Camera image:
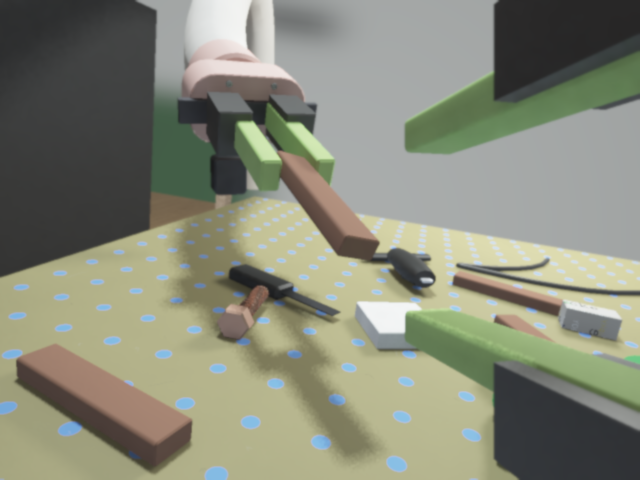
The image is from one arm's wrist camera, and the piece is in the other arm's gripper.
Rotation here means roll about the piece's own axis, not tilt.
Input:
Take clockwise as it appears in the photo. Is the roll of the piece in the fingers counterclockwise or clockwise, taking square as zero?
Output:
Clockwise
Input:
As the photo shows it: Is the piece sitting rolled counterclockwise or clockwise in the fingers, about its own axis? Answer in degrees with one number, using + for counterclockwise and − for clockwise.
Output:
-16
